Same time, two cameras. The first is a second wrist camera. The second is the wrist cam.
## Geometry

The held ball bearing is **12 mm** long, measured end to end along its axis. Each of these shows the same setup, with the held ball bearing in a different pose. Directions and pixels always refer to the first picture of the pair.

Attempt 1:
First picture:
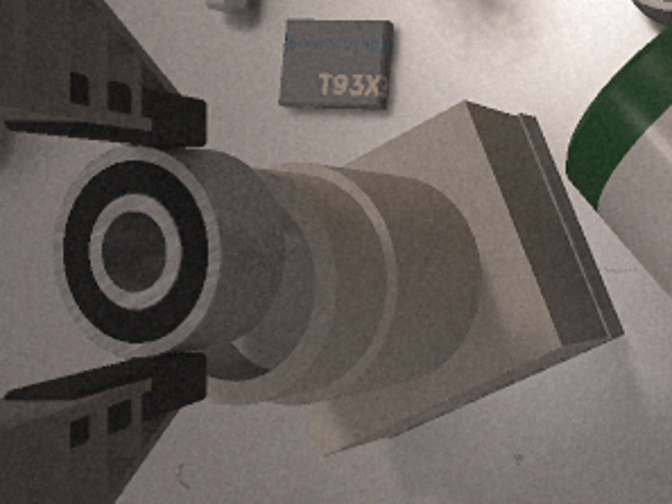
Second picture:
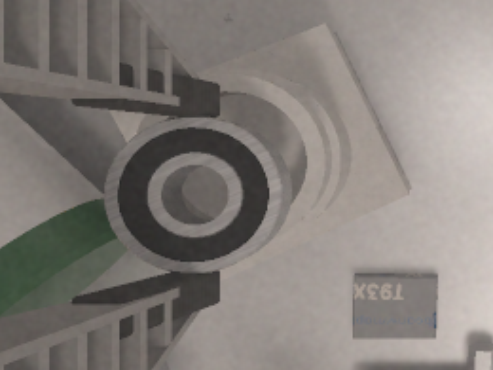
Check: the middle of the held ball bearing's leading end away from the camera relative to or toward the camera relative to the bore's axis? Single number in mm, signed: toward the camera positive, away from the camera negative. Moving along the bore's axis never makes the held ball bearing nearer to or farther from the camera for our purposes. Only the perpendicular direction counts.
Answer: 2
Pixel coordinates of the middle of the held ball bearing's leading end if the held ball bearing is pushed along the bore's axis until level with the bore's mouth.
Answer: [243, 248]

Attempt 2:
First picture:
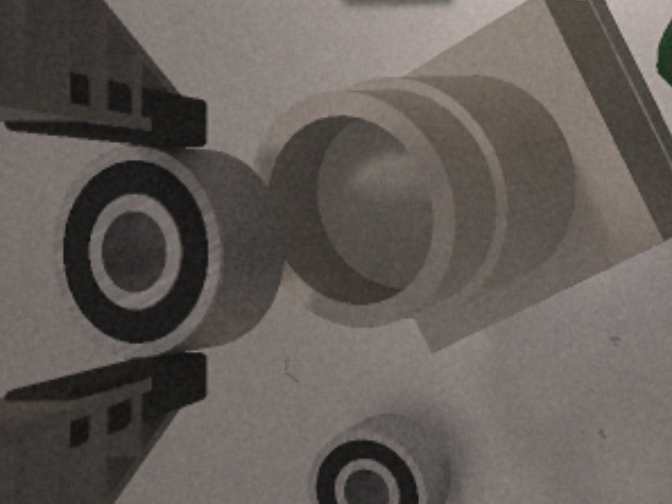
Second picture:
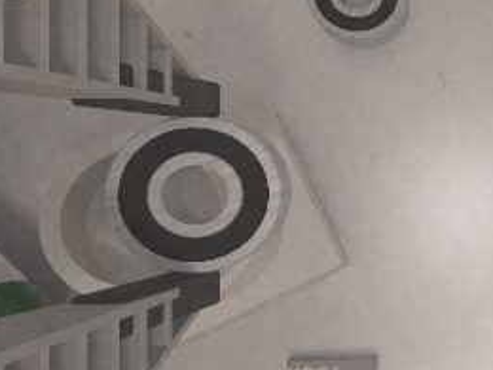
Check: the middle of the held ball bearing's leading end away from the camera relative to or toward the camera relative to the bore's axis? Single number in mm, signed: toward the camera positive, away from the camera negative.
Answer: -17
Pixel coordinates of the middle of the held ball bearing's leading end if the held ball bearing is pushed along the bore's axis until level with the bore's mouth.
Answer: [264, 233]

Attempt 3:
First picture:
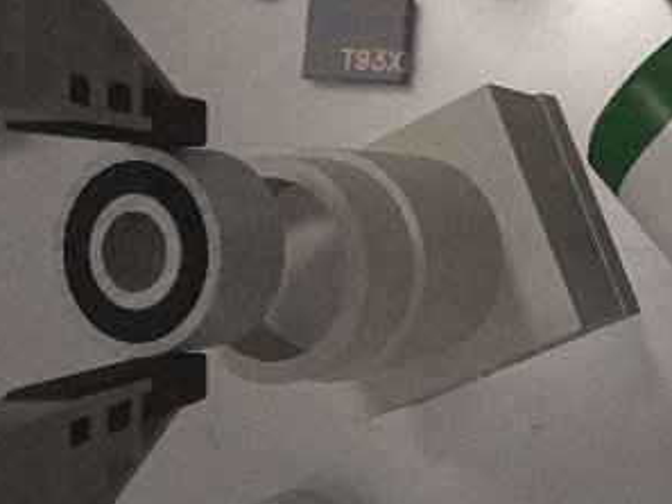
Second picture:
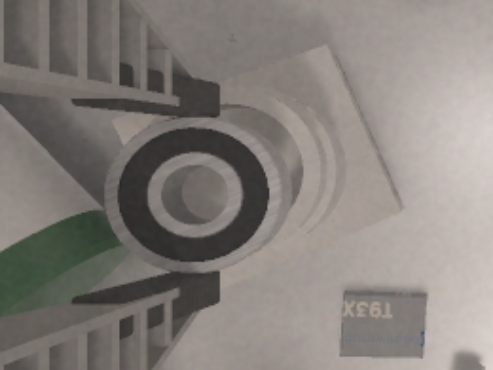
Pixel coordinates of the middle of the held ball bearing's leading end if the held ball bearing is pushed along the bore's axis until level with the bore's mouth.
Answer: [268, 244]

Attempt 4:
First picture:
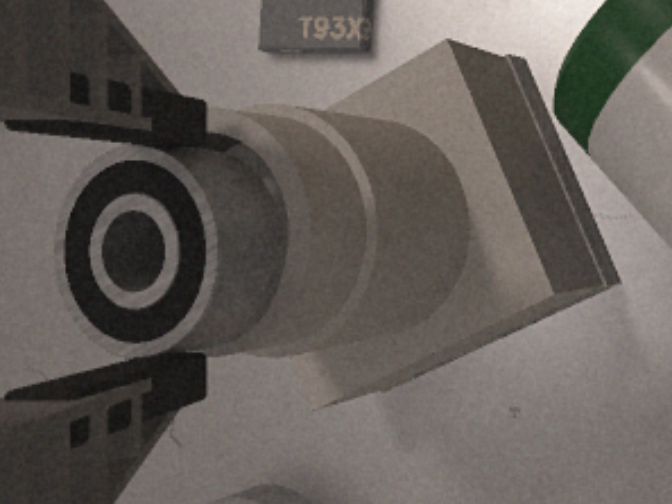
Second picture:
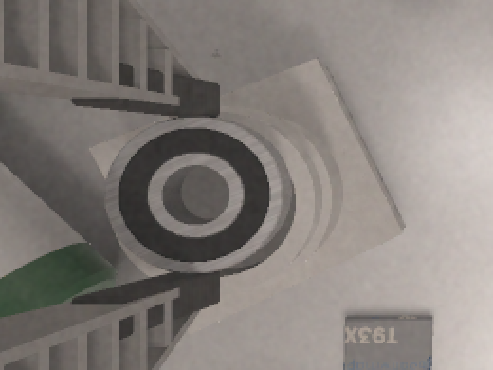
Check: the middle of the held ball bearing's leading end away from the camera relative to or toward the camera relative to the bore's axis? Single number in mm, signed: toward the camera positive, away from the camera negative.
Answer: 0
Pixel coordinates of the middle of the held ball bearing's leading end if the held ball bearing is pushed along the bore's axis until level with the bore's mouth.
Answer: [207, 248]
